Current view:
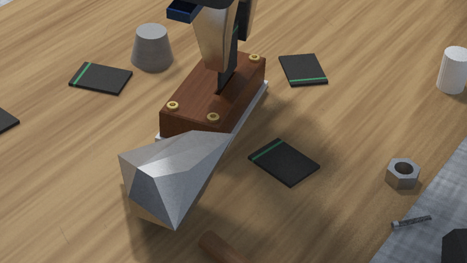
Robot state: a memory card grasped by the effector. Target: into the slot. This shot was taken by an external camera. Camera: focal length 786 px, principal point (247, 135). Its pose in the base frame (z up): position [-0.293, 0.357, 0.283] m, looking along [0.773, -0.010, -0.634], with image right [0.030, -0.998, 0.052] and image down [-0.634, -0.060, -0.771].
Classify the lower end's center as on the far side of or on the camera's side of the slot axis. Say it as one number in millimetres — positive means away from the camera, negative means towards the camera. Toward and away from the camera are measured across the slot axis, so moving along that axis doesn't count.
1.4
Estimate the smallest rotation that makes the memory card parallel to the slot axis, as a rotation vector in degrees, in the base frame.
[1, 2, 0]
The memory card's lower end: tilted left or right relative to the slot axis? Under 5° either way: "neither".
neither
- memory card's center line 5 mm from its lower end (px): (227, 70)
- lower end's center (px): (227, 77)
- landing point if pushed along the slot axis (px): (227, 81)
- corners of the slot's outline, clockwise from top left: (231, 70), (235, 71), (219, 94), (214, 93)
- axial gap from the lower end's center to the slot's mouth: 2.5 mm
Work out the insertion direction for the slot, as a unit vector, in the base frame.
[0.00, 0.00, -1.00]
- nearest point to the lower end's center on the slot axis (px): (225, 78)
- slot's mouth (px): (225, 82)
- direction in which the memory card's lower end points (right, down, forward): [-0.03, 0.75, 0.66]
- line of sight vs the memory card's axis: 53°
